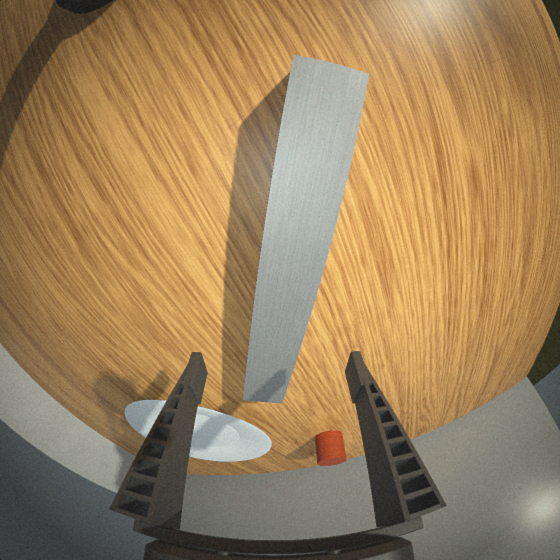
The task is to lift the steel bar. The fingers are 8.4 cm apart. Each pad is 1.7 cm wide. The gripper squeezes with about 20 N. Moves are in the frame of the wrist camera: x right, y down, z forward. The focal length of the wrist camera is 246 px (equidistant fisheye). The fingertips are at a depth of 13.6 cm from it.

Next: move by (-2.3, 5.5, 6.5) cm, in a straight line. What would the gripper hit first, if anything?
Nothing
